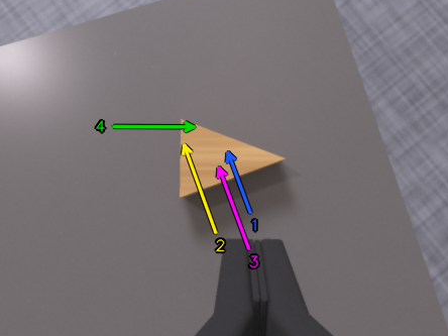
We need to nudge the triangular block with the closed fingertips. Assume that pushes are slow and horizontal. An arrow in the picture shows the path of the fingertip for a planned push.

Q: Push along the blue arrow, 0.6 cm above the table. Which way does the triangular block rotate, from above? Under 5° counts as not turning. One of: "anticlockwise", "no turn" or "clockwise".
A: anticlockwise
